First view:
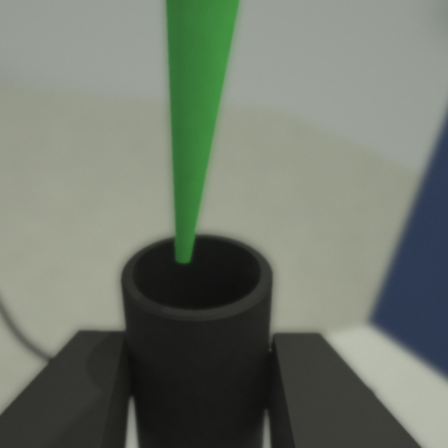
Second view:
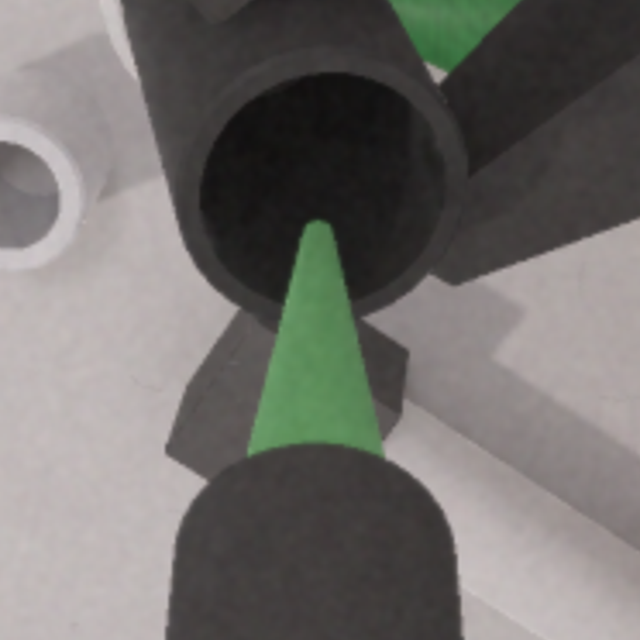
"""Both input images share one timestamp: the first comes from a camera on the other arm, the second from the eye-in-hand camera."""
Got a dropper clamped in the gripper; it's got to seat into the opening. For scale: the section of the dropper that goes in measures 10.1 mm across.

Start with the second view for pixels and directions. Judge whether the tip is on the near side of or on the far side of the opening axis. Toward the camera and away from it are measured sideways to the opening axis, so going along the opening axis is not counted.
far side
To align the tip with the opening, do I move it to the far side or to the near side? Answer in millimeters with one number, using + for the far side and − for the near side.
-3
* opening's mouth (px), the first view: (196, 270)
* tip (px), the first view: (182, 260)
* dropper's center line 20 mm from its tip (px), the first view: (193, 114)
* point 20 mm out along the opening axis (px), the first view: (193, 129)
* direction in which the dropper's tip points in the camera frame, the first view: [-0.08, 0.91, 0.40]
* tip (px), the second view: (318, 234)
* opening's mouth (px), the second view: (324, 193)
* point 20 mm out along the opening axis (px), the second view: (377, 325)
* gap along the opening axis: 0 mm
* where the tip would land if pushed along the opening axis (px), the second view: (317, 232)
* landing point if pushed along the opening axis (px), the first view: (183, 262)
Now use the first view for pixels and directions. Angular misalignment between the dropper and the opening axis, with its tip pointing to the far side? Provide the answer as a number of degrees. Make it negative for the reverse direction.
-8
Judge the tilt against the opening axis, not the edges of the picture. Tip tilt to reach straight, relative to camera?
8° away from the camera.
